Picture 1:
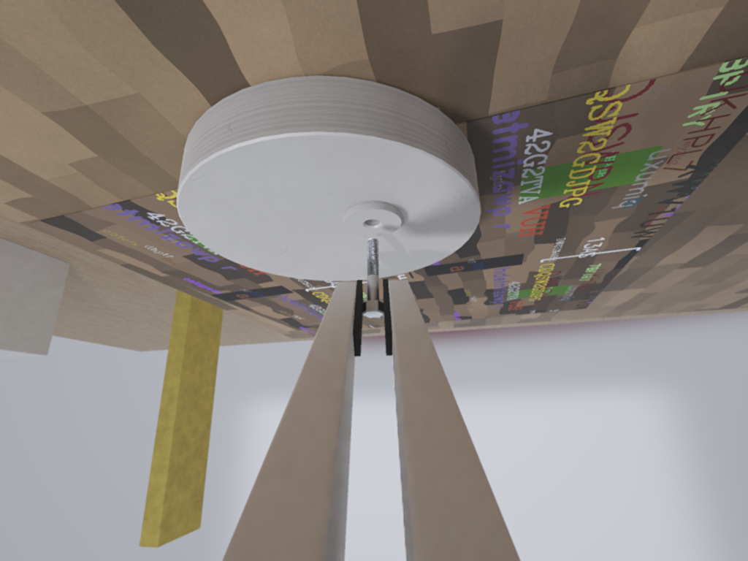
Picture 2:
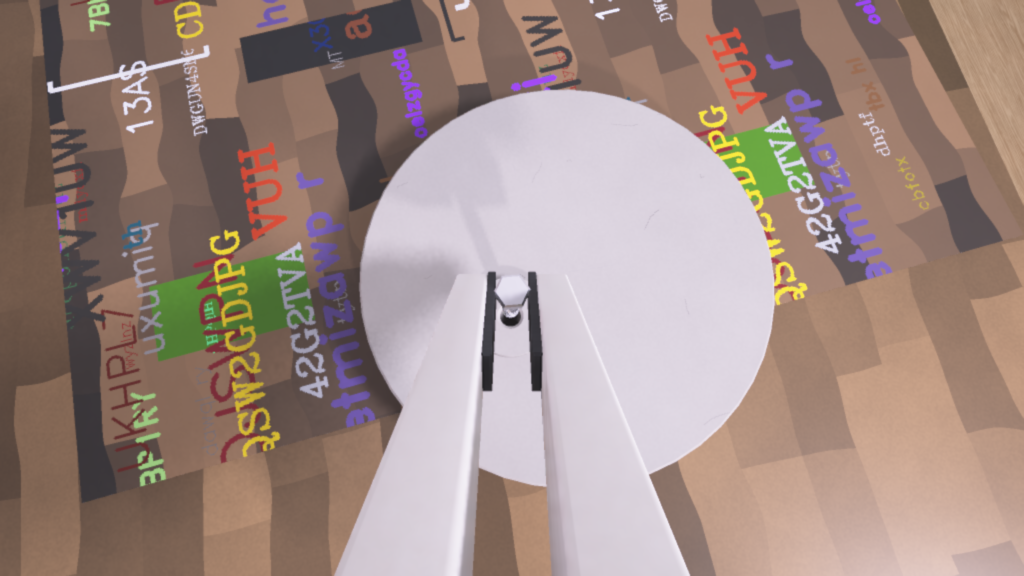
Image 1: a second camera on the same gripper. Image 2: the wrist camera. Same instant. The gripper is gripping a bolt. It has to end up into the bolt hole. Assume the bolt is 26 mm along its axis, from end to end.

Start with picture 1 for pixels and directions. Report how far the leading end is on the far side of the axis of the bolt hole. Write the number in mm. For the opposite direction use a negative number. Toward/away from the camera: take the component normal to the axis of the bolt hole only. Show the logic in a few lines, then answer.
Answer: Picture 1: leading end at (372, 240), bolt hole at (372, 224)
Picture 2: leading end at (510, 309), bolt hole at (510, 315)
Let g be the gap along the axis, d the offset away from picture 1's camera, and s the offset to the right in picture 1
s ≈ 0.0 mm
In picture 1 it looks 5.6 mm out along the axis: 0.88 g + 0.47 d = 5.6
In picture 2 it looks 1.5 mm out along the axis: 0.21 g + 0.98 d + 0.03 s = 1.5
Solving: g = 6.3 mm, d = 0.2 mm
Answer: 0.2
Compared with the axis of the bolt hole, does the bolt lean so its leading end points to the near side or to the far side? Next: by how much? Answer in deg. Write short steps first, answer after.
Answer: If it were straight, the bolt would be seen about 64° from end-on
It's seen about 59° from end-on
Its rear end leans 64 - 59 = 5° to the near side, so its leading end points to the far side
Answer: Far side, 5°
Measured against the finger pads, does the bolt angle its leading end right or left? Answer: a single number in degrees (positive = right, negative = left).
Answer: 1
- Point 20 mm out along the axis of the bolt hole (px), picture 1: (373, 278)
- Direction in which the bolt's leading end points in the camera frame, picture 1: [-0.01, -0.92, 0.40]
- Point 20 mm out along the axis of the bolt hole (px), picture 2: (510, 295)
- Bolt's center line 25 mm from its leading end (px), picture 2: (512, 291)
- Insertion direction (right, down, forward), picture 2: [0.00, 0.26, 0.97]
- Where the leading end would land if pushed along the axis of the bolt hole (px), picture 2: (510, 315)
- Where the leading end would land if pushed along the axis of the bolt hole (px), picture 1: (372, 224)
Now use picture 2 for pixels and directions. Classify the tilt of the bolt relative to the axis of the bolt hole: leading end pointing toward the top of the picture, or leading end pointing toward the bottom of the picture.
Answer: Up
